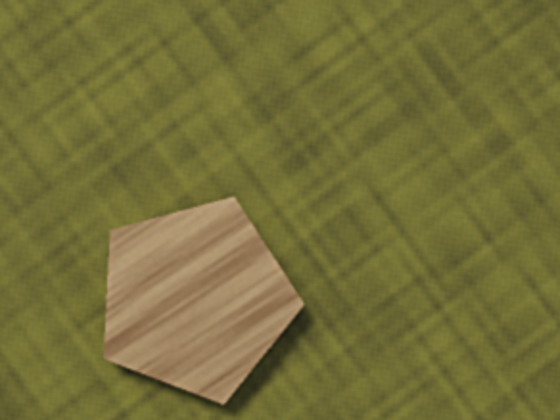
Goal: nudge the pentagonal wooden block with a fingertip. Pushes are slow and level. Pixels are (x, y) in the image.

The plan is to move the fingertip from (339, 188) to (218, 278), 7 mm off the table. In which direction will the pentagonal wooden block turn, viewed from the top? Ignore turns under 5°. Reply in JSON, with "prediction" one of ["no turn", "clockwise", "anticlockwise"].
{"prediction": "no turn"}
